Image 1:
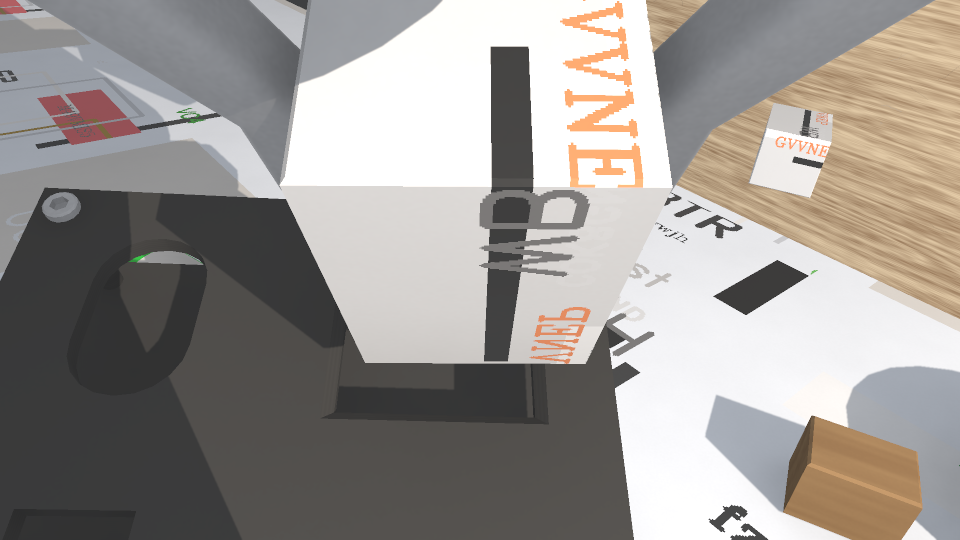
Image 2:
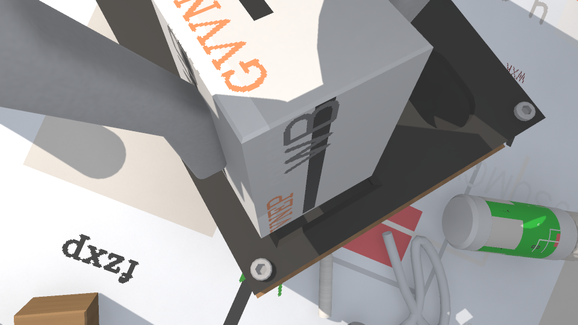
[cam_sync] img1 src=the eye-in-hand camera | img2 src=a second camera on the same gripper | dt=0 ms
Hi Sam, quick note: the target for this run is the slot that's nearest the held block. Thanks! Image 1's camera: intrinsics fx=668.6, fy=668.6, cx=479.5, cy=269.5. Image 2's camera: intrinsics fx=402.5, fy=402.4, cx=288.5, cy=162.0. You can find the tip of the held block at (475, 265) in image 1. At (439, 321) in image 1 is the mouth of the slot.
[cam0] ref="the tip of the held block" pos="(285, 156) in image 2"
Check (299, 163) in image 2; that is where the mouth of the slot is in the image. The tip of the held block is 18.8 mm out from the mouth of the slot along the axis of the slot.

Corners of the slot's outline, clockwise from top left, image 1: (353, 242), (527, 250), (536, 413), (332, 407)
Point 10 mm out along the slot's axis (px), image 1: (440, 293)
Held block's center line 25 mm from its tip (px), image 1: (476, 184)
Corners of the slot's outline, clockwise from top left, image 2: (225, 144), (316, 95), (374, 183), (279, 239)
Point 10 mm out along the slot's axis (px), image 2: (300, 154)
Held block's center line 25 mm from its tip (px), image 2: (285, 106)
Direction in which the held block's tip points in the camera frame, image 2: [-0.01, 0.43, 0.90]
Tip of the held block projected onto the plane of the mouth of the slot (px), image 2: (284, 172)
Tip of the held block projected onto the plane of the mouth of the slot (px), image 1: (468, 321)
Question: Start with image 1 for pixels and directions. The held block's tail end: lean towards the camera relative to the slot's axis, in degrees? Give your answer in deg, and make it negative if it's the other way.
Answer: +9
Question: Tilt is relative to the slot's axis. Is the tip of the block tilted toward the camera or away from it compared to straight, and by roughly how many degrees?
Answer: Away from the camera, 9°
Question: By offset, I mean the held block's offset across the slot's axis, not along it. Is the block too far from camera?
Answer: Yes
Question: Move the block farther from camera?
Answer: No
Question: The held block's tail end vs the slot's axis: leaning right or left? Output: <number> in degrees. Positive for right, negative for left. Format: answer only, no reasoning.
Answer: -4
